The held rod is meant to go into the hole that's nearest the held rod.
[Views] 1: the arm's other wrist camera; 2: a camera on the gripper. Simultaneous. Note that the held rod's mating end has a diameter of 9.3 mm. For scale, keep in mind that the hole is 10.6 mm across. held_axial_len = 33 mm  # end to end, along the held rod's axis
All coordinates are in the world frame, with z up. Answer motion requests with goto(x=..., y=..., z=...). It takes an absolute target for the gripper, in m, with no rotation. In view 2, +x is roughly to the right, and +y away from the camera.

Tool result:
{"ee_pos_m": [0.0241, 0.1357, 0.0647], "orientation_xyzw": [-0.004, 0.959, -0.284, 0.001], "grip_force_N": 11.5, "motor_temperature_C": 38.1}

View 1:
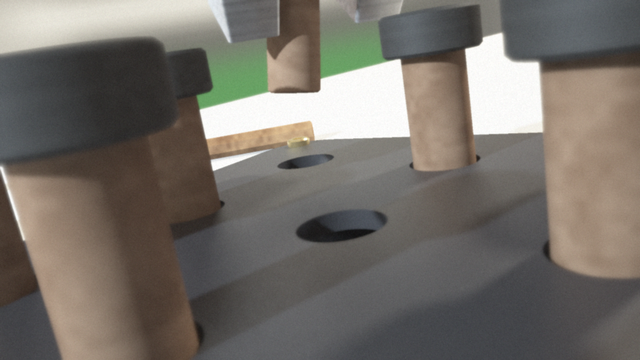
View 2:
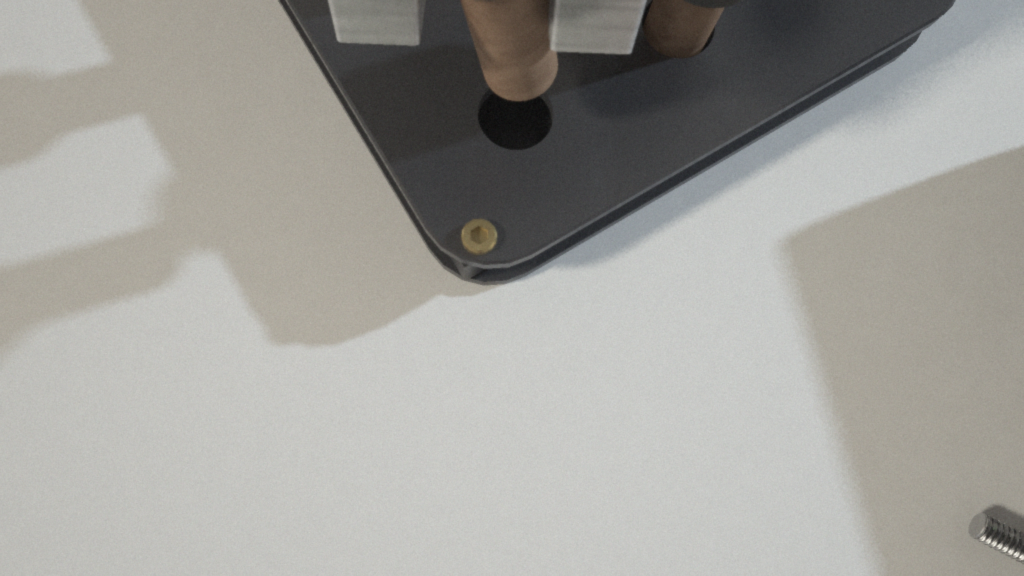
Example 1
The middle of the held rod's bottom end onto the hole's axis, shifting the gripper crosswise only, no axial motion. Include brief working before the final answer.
Now at [0.0241, 0.1357, 0.0647]
Move by [0.0000, -0.0007, 0.0000]
x: 0.0241 + 0.0000 = 0.0241
y: 0.1357 - 0.0007 = 0.1350
z: 0.0647 + 0.0000 = 0.0647
Answer: goto(x=0.0241, y=0.1350, z=0.0647)
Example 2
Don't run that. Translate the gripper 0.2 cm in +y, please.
goto(x=0.0241, y=0.1377, z=0.0647)
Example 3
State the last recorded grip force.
11.5 N
